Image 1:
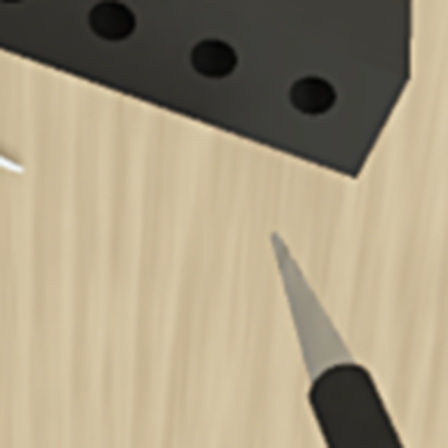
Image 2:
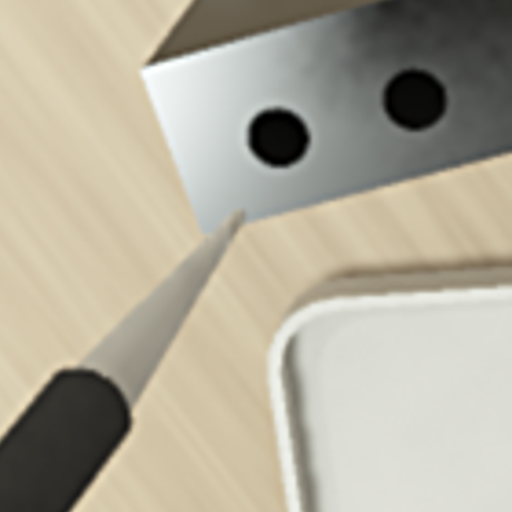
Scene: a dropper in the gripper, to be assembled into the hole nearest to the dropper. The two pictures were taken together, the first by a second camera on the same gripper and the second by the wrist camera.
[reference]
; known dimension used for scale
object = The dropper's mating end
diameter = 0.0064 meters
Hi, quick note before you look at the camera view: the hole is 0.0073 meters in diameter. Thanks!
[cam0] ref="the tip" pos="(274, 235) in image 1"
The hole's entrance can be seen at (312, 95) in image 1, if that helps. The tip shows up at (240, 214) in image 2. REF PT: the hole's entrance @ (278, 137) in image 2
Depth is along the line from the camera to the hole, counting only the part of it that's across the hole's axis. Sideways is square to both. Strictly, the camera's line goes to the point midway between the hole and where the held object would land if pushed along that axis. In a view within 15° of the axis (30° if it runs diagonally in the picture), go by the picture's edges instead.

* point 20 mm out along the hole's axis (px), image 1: (302, 175)
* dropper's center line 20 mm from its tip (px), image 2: (144, 336)
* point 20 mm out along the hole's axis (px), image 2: (249, 202)
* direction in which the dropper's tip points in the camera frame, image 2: [0.40, -0.52, 0.75]
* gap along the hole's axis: 31.2 mm
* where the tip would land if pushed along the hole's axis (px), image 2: (287, 111)
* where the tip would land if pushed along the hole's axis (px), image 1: (294, 104)
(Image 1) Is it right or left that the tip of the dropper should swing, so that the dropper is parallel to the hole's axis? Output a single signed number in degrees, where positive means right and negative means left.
20
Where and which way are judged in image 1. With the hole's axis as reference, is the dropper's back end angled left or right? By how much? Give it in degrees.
right, 20 degrees
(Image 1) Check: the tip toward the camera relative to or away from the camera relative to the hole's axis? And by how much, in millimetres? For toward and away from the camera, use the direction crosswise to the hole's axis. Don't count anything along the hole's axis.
away, 2.0 mm
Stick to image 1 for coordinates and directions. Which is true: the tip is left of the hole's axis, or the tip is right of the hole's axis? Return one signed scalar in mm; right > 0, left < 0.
-2.6
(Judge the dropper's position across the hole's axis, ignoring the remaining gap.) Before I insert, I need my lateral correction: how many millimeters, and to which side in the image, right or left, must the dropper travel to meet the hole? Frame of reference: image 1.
2.6 mm, right
